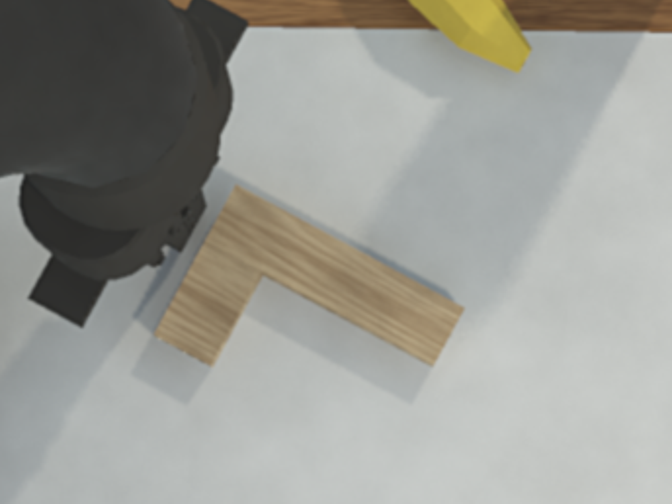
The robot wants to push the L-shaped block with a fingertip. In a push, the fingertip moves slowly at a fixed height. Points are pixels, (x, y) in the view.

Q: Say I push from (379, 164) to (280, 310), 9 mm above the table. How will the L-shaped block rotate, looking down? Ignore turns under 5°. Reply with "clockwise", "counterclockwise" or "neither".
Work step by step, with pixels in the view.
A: In the view, it goes mostly down.
The center of mass is at (298, 284).
The push's line passes through the center of mass.
Pushing down, through the center of mass, slides it with almost no turn.
Answer: neither
